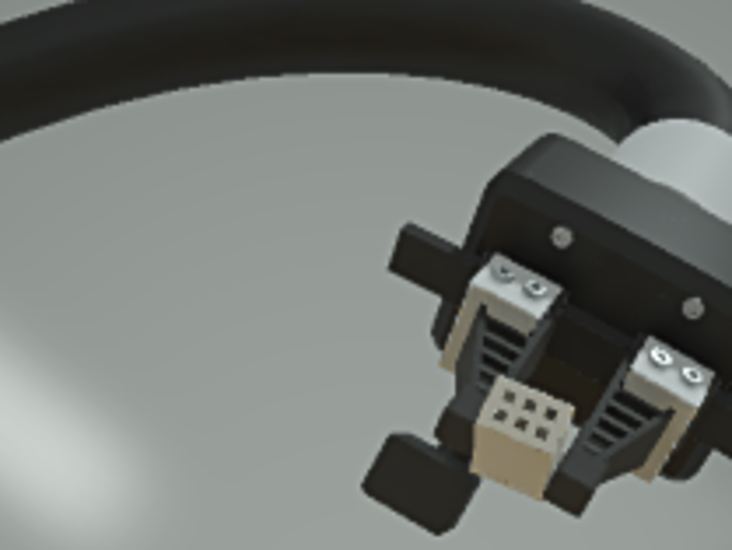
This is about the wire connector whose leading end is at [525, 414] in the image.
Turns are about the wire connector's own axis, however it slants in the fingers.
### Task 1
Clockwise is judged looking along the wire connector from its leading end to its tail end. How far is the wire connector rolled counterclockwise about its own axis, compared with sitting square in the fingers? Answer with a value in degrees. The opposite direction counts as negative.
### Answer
5
